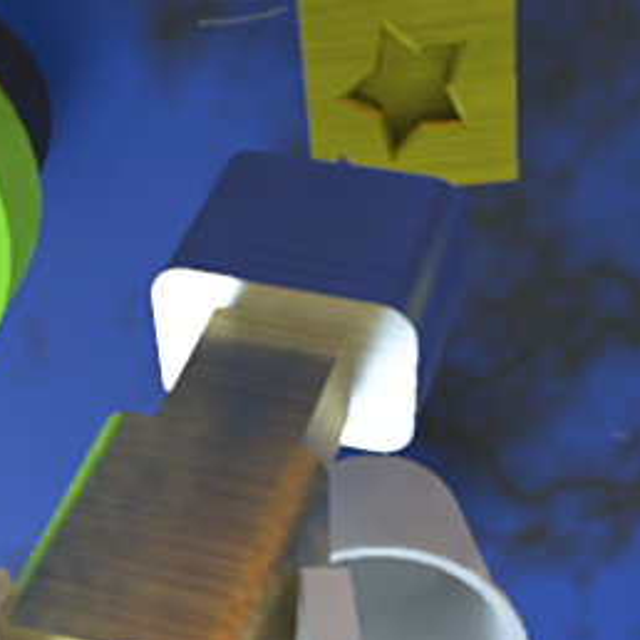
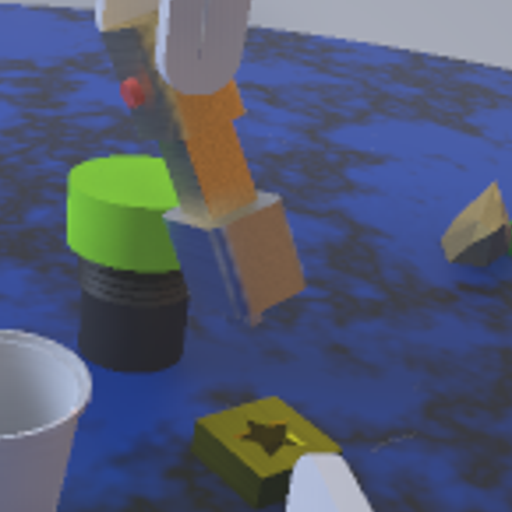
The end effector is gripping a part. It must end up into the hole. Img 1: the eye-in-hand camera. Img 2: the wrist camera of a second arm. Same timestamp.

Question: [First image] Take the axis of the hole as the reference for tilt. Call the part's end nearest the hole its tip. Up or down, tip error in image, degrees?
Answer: Up 18°
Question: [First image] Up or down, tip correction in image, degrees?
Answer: Down 18°
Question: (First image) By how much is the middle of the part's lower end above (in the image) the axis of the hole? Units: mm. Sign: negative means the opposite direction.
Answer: -5.4
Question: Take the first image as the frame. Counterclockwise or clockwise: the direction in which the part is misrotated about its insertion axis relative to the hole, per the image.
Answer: clockwise
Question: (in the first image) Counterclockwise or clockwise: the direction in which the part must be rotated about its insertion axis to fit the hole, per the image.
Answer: counterclockwise
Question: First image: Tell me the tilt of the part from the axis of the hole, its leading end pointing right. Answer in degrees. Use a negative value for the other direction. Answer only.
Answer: 16
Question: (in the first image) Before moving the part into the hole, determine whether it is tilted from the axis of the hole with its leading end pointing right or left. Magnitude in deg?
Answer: 16° right
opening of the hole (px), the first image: (410, 91)
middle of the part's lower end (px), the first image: (359, 203)
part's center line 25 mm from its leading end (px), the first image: (295, 338)
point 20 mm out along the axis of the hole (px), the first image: (415, 131)
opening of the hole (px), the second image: (269, 434)
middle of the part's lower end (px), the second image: (255, 316)
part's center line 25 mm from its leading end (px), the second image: (225, 222)
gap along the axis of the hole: 31.7 mm
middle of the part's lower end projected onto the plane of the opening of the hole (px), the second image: (238, 423)
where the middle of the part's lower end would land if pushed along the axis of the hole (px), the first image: (358, 130)
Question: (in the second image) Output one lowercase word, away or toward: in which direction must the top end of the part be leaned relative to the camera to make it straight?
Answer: toward
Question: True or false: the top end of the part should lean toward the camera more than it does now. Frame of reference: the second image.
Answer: True
